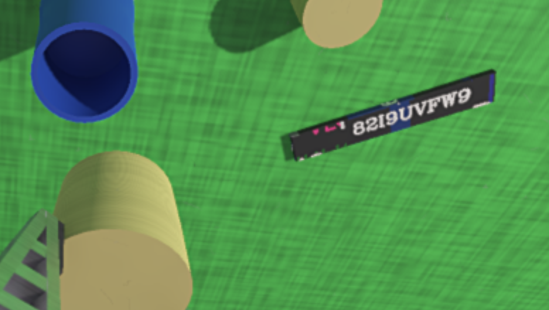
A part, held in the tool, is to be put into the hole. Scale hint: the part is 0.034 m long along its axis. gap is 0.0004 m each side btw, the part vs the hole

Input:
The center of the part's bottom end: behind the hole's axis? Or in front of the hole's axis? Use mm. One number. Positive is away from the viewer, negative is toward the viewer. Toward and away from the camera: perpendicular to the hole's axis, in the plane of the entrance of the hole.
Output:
1.9
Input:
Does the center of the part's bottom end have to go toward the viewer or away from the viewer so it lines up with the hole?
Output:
Toward
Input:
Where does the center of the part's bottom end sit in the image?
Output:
(115, 199)
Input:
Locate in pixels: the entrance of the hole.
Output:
(84, 75)
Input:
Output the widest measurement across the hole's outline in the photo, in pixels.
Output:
93
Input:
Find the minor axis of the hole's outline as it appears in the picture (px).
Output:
87
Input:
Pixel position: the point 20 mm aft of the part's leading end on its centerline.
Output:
(114, 248)
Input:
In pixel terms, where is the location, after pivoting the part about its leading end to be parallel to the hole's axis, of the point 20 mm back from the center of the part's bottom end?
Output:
(117, 249)
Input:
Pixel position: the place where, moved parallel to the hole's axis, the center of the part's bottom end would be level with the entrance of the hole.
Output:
(111, 80)
